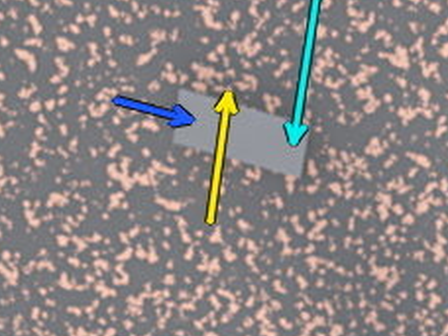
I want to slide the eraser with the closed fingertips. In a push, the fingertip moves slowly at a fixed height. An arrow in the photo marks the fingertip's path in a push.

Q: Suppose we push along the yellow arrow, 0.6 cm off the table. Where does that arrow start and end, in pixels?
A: From (210, 221) to (228, 94)

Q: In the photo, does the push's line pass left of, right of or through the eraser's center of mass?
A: Left of it

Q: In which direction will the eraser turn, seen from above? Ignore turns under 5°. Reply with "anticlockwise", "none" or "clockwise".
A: clockwise
